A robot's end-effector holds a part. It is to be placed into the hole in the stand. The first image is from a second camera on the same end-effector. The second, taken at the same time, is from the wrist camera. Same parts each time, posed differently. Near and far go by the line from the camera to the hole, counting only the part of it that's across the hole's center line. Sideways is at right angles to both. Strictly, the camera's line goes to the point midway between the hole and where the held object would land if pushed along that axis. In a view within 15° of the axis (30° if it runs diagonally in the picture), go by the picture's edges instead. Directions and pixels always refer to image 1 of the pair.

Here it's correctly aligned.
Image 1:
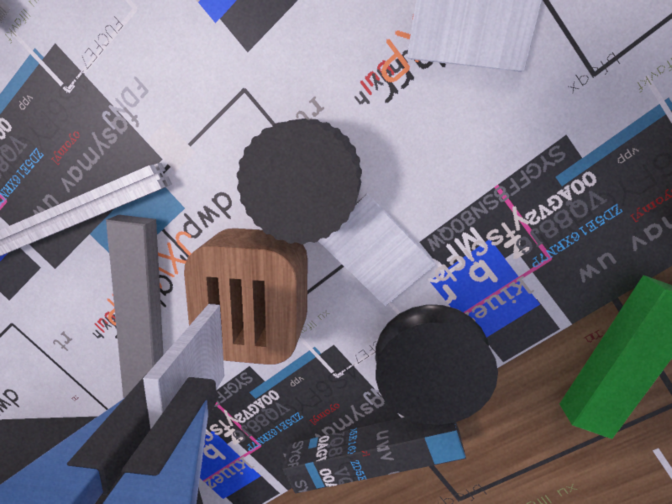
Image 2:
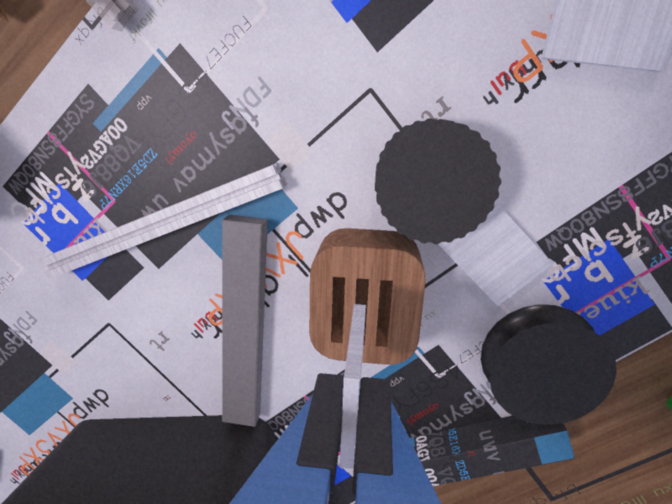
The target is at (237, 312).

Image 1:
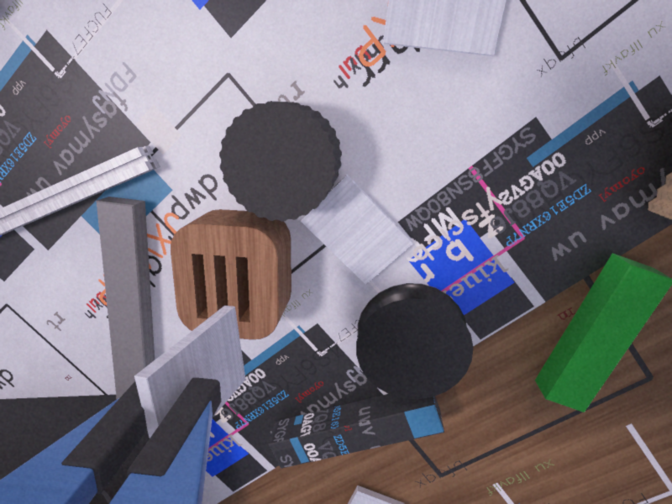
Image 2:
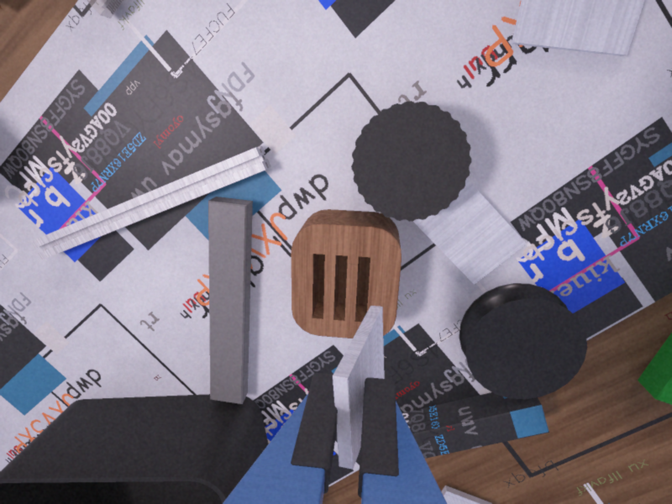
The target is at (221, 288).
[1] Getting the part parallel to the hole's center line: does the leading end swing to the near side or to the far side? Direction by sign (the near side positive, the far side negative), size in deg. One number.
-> -7
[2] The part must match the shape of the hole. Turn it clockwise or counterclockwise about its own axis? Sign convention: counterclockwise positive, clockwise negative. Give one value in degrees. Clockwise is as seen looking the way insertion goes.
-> -5
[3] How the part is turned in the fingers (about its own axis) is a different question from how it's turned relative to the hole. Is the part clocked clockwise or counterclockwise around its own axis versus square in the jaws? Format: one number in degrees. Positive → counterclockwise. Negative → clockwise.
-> 5

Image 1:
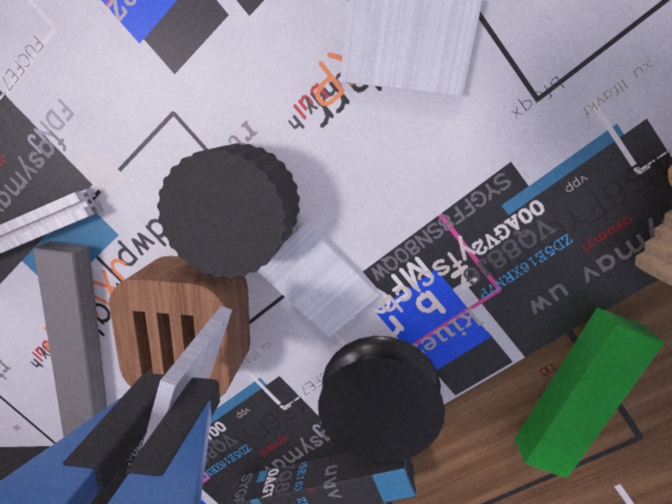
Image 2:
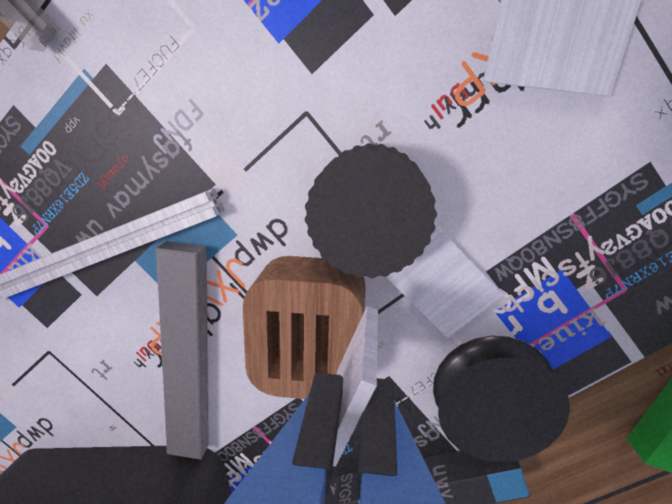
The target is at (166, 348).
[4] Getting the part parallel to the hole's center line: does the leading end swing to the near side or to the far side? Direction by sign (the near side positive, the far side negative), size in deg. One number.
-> 0
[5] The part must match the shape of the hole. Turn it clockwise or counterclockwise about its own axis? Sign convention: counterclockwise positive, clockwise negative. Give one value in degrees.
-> 19
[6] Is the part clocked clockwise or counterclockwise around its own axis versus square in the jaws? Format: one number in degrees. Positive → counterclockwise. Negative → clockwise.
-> -19

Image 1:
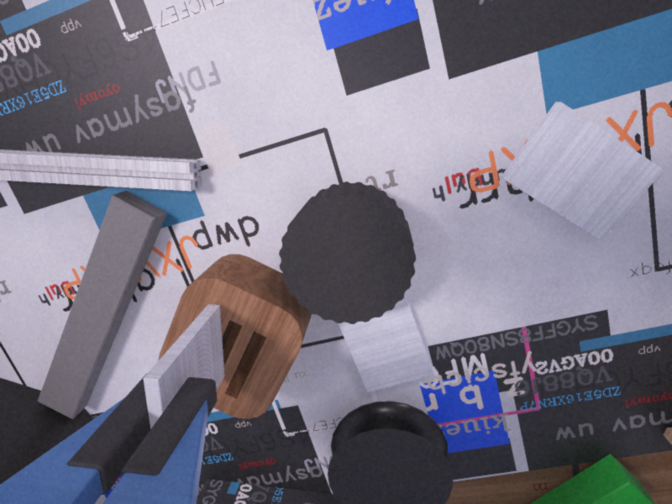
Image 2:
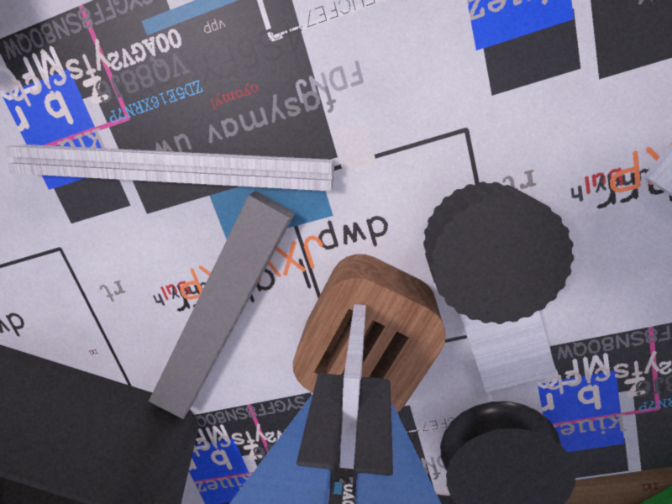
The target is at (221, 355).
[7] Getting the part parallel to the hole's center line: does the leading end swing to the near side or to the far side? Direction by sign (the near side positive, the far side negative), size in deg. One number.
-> -1
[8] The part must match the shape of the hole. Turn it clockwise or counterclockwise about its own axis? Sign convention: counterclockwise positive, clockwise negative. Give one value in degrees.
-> -24
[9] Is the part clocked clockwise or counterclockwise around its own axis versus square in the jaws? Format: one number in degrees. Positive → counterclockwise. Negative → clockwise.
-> 0

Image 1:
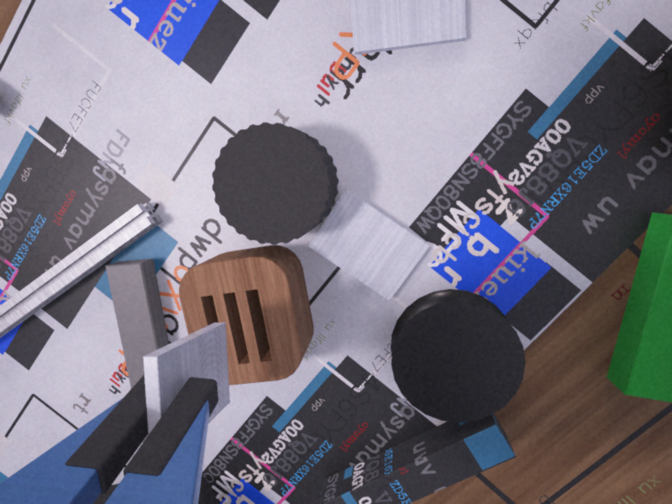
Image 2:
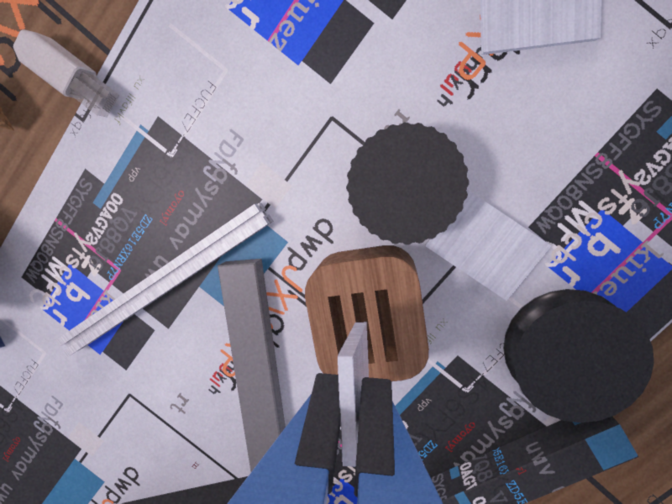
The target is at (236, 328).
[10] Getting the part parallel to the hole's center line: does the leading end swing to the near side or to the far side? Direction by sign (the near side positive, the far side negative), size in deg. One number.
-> 5
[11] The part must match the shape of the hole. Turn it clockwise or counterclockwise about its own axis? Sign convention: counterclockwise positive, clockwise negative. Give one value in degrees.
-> 6
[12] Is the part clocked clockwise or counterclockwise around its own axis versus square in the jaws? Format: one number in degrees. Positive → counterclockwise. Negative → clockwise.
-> 6
